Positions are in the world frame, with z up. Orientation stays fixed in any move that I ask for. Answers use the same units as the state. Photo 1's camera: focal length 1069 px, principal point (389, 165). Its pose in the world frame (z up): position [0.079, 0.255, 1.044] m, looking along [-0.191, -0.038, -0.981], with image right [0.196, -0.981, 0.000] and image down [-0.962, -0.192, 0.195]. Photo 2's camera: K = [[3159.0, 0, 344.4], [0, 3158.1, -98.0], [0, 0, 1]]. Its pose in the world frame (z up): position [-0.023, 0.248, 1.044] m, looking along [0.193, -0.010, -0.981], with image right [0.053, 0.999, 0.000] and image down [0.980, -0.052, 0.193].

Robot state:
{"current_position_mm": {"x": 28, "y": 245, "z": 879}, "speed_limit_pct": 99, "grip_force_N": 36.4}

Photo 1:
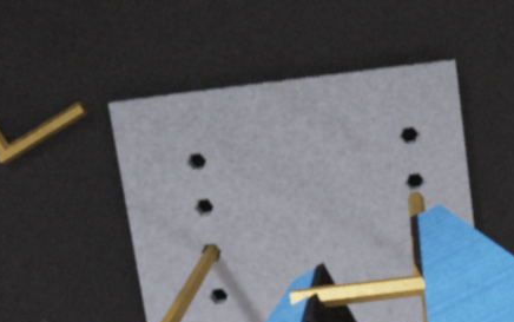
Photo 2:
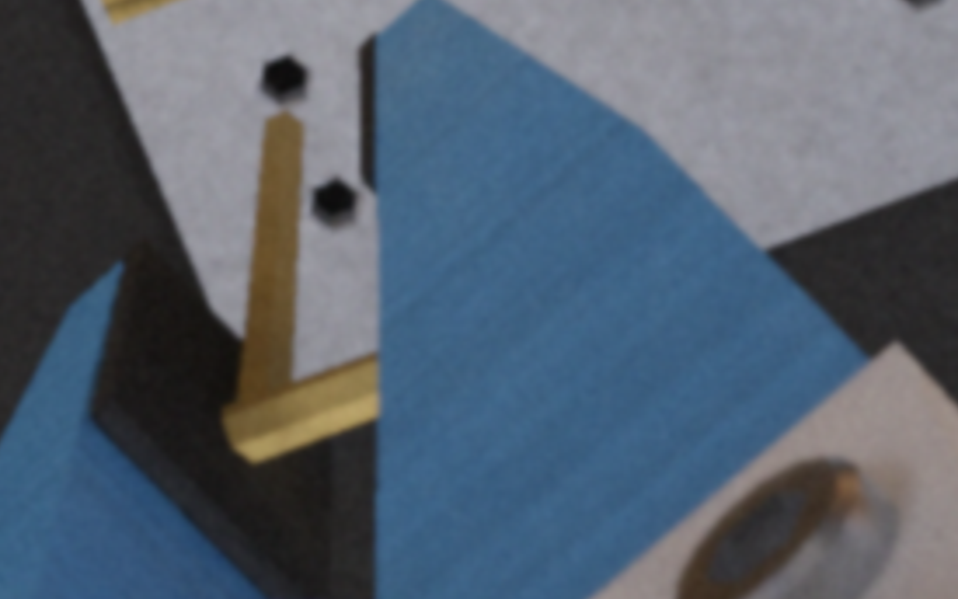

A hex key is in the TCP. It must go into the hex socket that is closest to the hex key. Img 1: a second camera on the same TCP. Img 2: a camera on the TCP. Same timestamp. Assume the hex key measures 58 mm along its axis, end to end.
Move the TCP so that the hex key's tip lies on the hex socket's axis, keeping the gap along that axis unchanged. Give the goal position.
{"x": 28, "y": 245, "z": 879}

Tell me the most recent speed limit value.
99%
